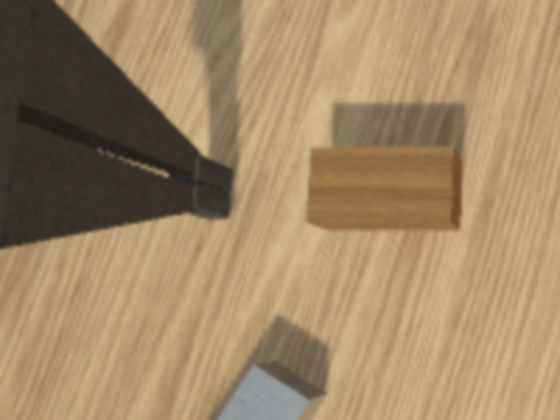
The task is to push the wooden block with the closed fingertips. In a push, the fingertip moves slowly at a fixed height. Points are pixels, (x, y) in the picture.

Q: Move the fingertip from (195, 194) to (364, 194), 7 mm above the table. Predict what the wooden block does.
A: It slides along with almost no turn.
